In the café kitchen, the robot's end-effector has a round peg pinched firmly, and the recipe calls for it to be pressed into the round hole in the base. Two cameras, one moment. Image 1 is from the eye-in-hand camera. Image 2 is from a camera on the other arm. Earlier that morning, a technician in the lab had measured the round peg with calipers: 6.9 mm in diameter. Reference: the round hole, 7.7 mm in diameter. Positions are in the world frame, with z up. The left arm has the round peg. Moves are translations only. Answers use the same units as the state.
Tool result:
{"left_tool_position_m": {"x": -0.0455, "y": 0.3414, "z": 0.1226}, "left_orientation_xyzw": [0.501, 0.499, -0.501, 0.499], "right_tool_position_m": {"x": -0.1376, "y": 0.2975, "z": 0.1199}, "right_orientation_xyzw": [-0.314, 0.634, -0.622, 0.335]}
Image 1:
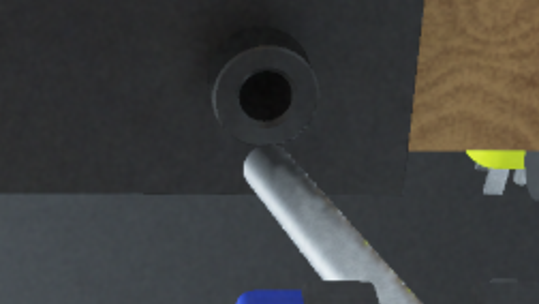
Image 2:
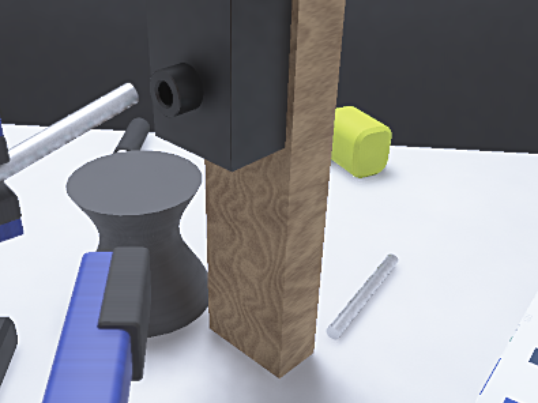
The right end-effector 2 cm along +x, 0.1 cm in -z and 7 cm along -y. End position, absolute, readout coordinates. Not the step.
{"x": -0.1176, "y": 0.2275, "z": 0.1189}
